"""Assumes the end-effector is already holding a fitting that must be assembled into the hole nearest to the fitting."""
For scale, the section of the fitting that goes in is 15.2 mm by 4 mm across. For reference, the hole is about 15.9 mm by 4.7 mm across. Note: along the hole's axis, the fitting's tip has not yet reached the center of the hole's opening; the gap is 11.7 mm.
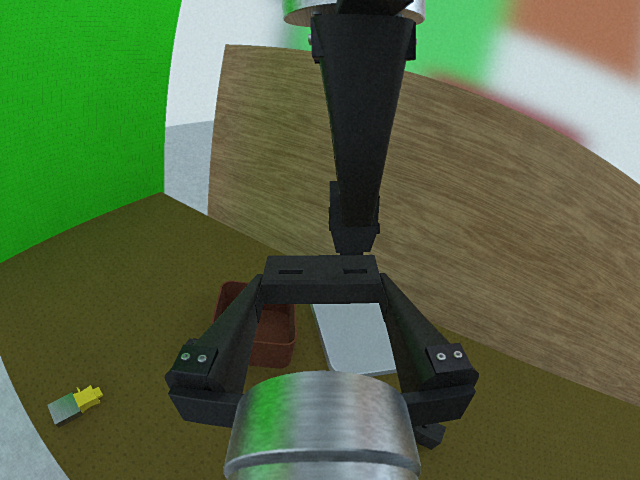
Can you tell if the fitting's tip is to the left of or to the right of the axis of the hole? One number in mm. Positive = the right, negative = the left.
-3.3
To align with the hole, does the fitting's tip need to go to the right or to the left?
Right
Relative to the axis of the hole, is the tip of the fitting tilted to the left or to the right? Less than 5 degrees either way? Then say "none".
none
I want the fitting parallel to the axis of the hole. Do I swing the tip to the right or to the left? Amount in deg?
2 degrees left
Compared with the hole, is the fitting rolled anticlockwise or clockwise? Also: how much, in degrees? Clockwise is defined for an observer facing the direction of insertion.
0 degrees
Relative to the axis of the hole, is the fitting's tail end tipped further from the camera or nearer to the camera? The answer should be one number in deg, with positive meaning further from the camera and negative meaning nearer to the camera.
0
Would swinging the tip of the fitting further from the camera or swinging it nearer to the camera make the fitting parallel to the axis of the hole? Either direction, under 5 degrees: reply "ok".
ok
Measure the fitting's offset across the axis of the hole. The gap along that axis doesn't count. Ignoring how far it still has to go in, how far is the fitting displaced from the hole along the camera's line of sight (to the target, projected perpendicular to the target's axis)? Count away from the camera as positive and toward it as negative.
+2.9 mm
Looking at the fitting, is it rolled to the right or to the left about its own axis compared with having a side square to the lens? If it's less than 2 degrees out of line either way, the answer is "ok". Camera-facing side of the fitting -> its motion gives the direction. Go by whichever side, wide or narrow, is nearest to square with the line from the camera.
Right
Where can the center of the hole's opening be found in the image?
[355, 270]
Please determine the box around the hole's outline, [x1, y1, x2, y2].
[343, 268, 367, 273]
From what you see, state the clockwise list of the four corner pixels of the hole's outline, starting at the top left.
[343, 268], [366, 268], [367, 272], [343, 273]
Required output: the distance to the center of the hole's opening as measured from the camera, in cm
19.7 cm
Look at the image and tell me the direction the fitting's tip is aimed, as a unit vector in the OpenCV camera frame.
[0.03, 0.85, 0.53]
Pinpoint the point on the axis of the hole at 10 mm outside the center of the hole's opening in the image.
[356, 258]
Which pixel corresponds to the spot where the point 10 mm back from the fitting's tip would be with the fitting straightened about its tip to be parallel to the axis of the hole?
[352, 240]
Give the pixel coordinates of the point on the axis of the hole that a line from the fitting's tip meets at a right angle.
[356, 256]
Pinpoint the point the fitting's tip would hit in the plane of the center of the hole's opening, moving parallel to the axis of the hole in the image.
[350, 267]
